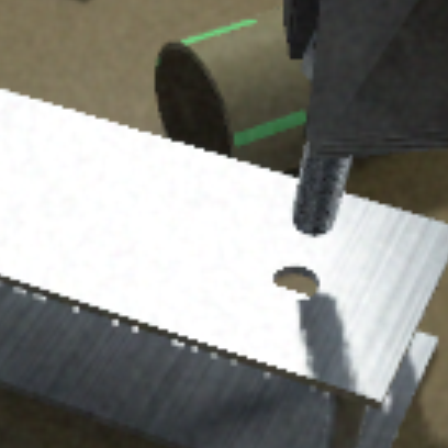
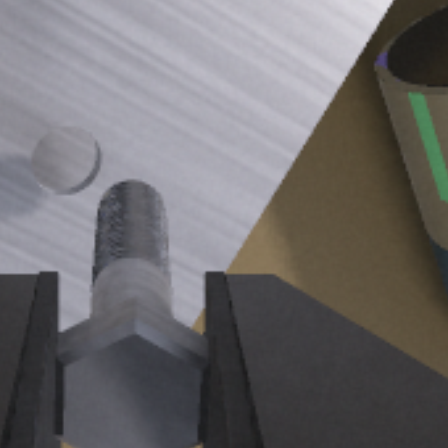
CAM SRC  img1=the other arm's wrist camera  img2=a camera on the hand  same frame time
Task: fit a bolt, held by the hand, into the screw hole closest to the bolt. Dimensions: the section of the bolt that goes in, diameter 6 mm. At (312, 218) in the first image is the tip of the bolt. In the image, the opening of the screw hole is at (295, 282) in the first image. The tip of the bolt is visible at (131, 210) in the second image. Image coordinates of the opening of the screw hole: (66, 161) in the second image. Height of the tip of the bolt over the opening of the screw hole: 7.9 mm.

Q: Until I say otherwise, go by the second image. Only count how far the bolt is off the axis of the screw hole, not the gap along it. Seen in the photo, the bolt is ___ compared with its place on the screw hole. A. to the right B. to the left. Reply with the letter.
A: A
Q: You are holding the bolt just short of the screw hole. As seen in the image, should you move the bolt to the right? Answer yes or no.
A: No
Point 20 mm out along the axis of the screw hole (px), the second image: (135, 236)
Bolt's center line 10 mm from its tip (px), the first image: (322, 176)
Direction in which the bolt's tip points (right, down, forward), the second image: [0.00, -0.31, 0.95]
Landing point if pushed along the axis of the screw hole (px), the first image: (308, 262)
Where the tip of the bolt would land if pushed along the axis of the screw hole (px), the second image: (105, 182)
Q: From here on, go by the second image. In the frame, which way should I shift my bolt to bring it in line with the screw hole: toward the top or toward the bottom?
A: top
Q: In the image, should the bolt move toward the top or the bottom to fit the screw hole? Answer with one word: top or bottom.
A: top
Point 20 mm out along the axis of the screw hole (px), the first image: (307, 164)
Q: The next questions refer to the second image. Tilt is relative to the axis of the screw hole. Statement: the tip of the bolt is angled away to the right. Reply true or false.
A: true
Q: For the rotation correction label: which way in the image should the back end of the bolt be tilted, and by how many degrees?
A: Right, 18°
